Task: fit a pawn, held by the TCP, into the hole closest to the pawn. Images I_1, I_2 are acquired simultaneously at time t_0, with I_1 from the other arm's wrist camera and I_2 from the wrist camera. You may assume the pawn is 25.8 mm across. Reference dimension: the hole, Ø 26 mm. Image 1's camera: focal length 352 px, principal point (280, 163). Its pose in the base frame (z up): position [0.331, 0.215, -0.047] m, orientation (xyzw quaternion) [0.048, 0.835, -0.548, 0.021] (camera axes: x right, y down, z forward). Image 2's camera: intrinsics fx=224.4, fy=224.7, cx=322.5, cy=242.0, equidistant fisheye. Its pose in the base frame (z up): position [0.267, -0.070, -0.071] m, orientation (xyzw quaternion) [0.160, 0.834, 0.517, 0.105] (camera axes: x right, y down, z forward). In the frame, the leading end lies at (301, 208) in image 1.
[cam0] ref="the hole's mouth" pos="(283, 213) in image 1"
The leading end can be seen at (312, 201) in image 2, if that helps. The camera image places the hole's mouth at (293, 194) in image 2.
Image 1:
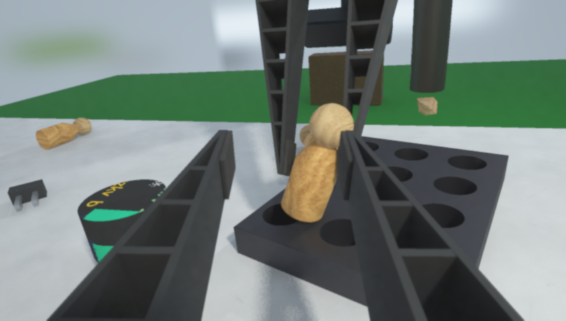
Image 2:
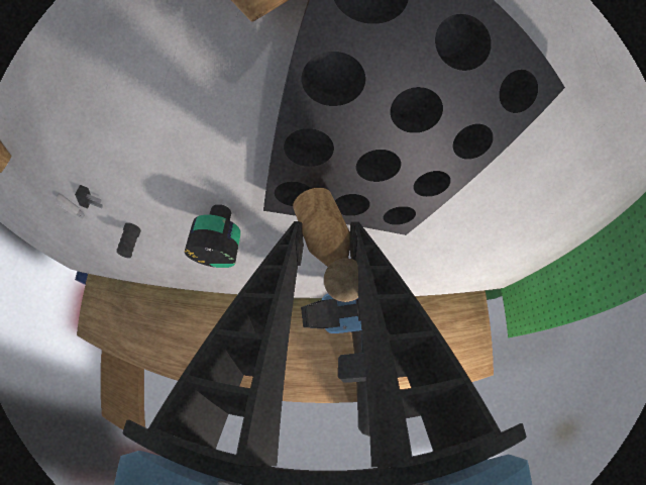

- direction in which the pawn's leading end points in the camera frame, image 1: [-0.25, 0.85, 0.47]
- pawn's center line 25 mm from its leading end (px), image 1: (314, 173)
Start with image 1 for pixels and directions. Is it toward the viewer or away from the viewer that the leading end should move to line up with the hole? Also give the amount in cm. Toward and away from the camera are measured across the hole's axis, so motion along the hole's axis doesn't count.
away, 0.44 cm
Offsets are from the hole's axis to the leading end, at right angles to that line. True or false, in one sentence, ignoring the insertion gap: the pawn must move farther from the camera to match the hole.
True, it must move farther from the camera.
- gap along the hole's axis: 0.54 cm
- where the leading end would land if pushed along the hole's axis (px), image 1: (302, 216)
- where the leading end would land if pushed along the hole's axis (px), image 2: (312, 194)
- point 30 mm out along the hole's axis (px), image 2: (290, 235)
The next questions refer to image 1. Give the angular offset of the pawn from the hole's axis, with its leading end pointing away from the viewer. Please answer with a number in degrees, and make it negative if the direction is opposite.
6
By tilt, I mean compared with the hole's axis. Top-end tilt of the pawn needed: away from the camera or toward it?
The top end needs tilting 6° away from the camera.
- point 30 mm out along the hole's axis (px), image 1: (278, 169)
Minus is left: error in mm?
11.5 mm
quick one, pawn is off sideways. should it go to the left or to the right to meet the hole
to the left
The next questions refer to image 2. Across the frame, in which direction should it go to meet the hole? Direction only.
left
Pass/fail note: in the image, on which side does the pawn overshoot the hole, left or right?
Right
